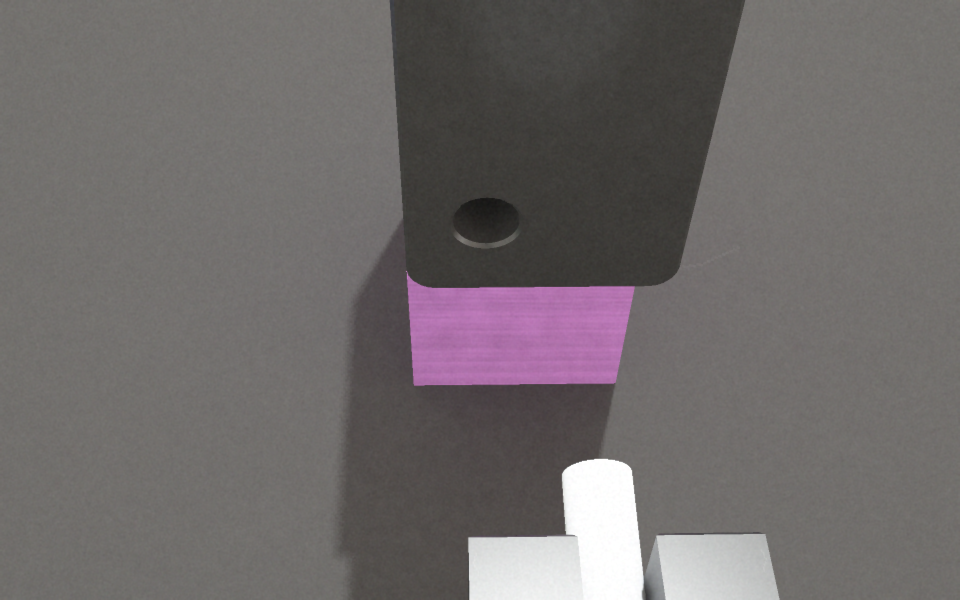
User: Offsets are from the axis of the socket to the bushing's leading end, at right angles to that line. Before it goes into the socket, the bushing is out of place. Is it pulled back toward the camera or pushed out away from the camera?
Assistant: Pushed out
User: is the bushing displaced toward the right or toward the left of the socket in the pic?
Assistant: toward the right
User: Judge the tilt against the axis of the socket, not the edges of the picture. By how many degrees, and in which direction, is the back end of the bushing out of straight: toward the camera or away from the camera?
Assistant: 4.7°, away from the camera
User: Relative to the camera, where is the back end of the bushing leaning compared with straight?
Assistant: Away from the camera
